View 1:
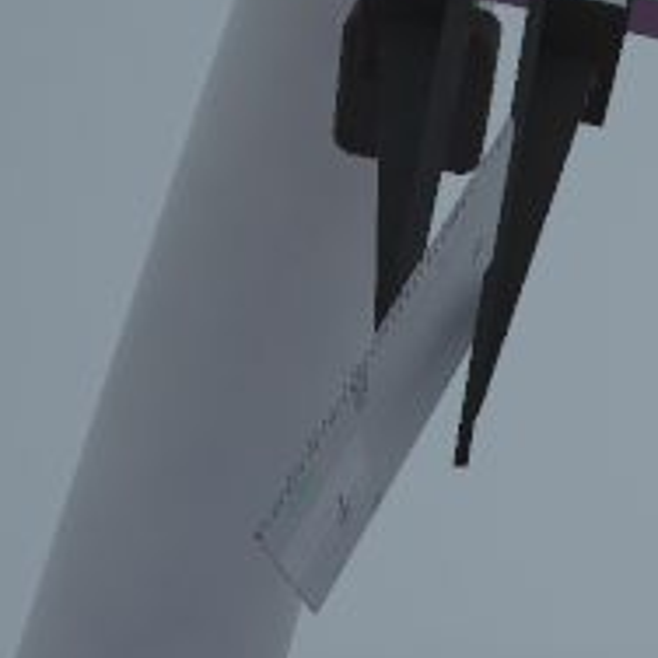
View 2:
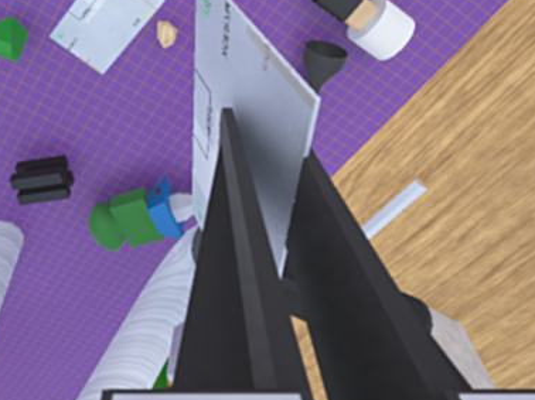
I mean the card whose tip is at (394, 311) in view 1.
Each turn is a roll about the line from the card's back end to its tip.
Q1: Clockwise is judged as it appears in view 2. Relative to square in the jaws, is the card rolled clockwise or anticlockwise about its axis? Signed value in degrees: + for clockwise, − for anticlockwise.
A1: -19
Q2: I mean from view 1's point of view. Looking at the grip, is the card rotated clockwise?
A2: Yes
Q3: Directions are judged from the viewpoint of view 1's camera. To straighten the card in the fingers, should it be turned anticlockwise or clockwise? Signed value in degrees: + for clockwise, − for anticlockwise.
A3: -19
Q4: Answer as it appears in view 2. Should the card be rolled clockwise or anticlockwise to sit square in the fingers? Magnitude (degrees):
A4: 19° clockwise
